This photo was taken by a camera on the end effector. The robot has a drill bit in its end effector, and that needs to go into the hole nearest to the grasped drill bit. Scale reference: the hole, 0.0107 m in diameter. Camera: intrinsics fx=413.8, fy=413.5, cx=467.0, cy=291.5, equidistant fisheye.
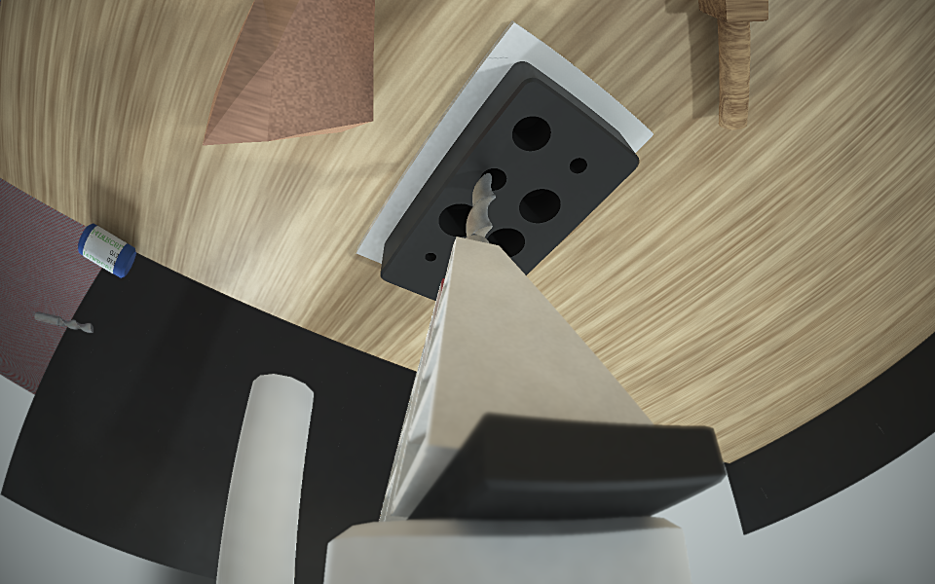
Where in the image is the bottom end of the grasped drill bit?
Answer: (486, 182)

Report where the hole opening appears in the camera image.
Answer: (493, 179)

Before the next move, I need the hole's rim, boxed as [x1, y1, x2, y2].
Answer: [480, 168, 506, 190]

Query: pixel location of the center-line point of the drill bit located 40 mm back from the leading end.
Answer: (477, 235)

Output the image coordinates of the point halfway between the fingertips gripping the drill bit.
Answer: (467, 268)

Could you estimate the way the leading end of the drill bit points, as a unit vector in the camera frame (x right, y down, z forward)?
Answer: [0.10, -0.63, 0.77]

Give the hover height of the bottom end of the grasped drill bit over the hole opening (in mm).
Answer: 4.1 mm

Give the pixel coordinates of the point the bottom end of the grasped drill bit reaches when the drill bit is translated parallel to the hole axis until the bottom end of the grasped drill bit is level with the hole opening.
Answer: (485, 177)

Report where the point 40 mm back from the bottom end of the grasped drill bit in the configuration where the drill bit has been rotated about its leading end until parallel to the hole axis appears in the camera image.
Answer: (496, 250)

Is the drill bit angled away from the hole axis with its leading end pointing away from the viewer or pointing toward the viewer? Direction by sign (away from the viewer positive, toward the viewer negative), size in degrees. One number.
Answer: +9.5

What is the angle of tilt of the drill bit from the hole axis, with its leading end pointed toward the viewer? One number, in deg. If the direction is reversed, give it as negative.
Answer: -9.5

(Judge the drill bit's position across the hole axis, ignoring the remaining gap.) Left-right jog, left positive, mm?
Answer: -3.0 mm

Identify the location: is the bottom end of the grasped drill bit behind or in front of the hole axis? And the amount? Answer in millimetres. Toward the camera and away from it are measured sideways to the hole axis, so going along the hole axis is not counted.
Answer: In front, 1.8 mm

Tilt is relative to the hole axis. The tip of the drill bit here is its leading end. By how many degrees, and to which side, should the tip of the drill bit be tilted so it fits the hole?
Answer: 7.2° to the left

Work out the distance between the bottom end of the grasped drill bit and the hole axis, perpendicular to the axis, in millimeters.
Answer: 3.5 mm
